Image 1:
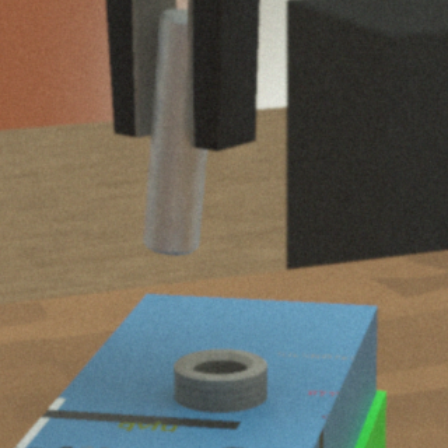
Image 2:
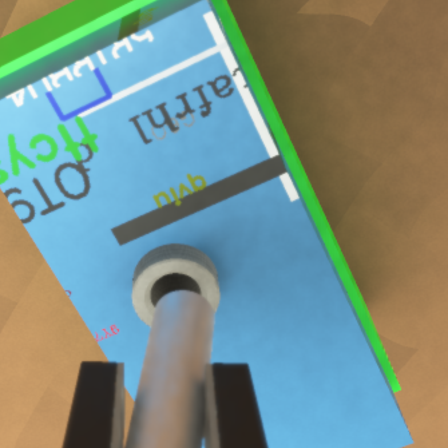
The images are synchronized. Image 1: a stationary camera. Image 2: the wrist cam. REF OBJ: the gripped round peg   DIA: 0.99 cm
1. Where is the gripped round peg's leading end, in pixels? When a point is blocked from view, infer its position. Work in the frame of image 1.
(170, 247)
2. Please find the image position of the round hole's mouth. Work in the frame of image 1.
(220, 363)
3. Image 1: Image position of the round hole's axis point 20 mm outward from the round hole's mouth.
(219, 259)
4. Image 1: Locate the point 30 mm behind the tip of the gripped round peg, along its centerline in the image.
(184, 81)
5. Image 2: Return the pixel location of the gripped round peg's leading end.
(184, 314)
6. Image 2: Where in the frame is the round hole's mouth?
(175, 298)
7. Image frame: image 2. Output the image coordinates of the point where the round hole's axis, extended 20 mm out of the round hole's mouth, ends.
(177, 358)
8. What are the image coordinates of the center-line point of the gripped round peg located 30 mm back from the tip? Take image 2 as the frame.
(164, 440)
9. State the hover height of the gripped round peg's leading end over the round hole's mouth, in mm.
25.1 mm
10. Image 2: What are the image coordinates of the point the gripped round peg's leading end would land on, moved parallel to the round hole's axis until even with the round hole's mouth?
(181, 242)
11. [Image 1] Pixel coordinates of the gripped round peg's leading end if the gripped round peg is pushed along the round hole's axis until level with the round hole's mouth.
(173, 380)
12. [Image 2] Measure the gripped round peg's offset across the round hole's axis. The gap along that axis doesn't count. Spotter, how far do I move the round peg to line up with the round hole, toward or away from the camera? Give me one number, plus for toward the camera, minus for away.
-12.5 mm
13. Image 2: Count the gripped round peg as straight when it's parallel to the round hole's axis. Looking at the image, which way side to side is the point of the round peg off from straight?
Right
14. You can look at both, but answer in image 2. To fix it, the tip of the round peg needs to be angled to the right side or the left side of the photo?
It needs to be angled to the left side.
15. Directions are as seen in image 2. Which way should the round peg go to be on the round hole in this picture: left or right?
left
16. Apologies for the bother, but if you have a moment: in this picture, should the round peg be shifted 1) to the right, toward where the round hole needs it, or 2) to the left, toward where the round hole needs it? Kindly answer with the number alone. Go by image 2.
2
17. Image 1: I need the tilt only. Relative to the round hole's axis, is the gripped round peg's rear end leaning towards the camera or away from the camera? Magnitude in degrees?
Towards, 3 deg
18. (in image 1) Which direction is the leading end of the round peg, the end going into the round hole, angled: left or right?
left
